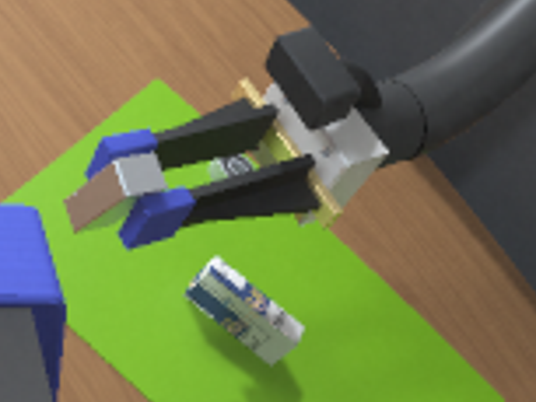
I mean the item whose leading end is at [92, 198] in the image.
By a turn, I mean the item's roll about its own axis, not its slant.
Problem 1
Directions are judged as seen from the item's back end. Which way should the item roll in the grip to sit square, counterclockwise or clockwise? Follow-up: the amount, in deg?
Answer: Clockwise, 16.5°
